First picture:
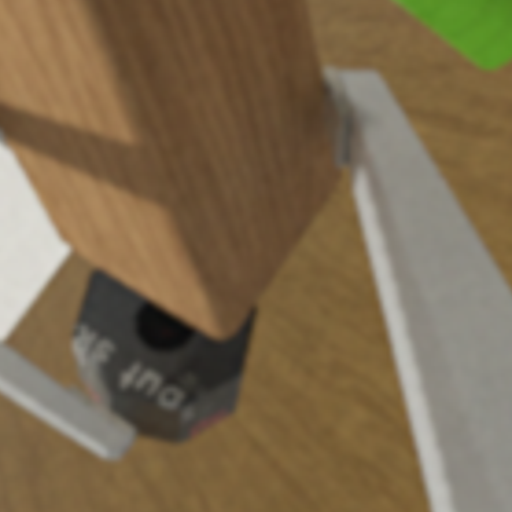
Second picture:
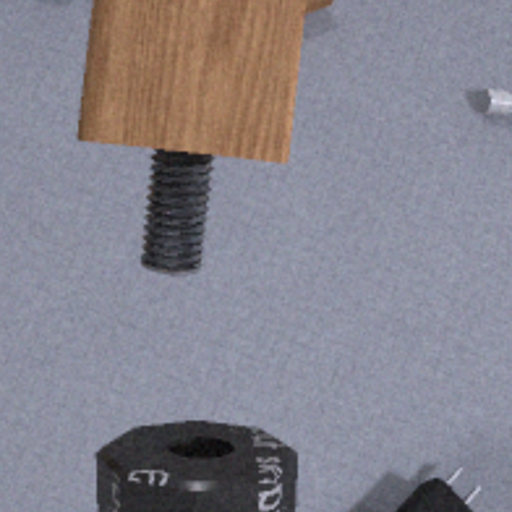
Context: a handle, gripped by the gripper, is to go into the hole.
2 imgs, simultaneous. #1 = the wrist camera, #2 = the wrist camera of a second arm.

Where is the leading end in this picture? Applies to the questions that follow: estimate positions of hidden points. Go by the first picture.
(220, 260)

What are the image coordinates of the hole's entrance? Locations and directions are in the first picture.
(165, 323)

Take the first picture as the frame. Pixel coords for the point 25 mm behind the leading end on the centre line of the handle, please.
(194, 191)

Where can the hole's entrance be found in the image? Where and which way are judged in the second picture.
(200, 447)

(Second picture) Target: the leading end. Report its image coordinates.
(170, 266)

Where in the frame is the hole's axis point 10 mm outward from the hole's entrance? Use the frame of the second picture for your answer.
(201, 386)

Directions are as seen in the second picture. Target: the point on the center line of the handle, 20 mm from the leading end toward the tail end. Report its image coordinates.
(184, 142)

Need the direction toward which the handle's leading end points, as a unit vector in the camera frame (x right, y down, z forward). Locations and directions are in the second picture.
[-0.11, 0.92, 0.39]

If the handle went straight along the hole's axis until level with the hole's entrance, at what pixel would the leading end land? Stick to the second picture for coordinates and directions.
(170, 434)

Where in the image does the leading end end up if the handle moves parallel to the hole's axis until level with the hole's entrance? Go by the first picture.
(213, 322)

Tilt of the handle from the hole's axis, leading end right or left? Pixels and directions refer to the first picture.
right

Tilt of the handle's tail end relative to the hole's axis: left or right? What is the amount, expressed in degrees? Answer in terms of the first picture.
11° left

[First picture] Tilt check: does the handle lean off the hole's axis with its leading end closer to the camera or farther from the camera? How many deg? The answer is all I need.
1° farther

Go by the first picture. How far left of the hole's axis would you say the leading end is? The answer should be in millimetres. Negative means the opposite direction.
-8.2

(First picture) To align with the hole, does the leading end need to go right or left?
left

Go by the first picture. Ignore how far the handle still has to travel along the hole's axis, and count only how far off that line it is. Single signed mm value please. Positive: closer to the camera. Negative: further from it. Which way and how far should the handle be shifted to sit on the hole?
0.8

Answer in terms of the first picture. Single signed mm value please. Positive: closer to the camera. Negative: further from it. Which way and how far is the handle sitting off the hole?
-0.8

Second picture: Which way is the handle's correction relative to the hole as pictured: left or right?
Right

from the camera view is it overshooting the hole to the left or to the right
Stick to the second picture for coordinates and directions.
to the left
